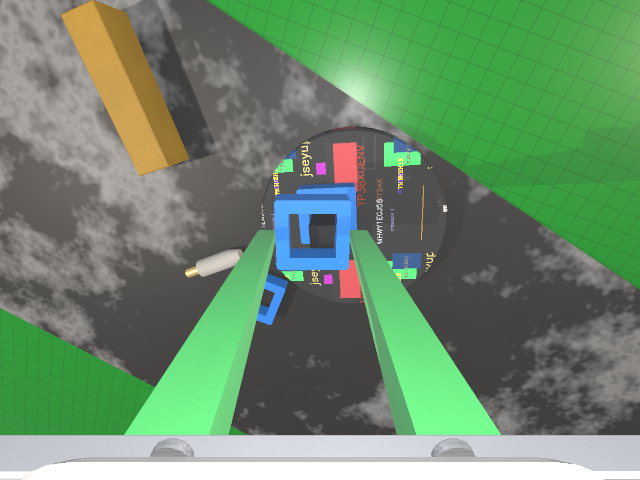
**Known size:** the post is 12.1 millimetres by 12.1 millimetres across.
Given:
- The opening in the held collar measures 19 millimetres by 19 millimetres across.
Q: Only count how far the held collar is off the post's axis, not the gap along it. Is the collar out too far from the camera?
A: No
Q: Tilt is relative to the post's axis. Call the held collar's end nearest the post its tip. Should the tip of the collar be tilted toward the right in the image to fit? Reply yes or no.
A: yes
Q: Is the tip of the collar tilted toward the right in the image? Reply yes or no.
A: no
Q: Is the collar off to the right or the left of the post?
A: It's off to the left.
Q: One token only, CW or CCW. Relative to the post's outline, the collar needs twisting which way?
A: CCW
